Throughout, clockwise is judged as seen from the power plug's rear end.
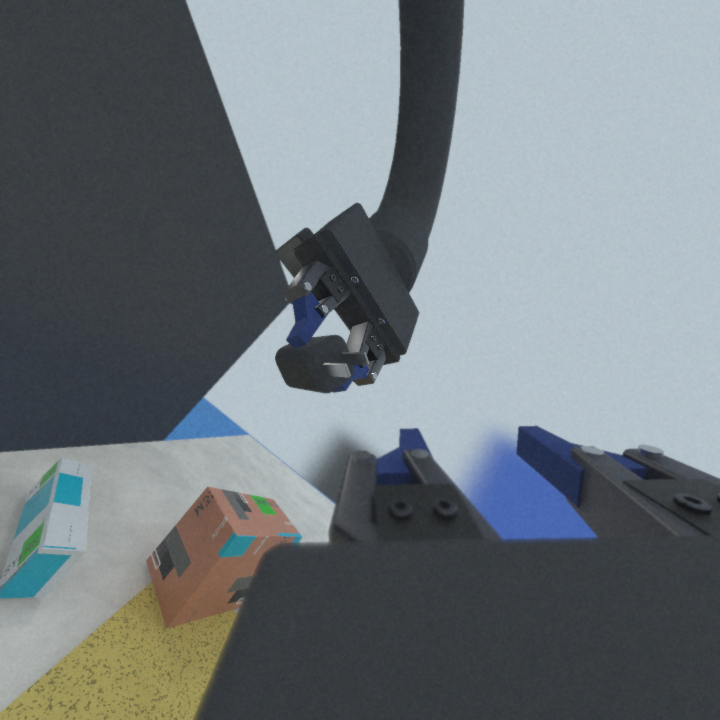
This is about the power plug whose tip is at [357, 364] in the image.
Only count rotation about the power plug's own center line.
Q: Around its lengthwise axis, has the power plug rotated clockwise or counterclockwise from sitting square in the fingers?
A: counterclockwise
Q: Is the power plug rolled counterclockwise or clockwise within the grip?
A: counterclockwise
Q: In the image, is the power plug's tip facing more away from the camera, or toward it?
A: toward
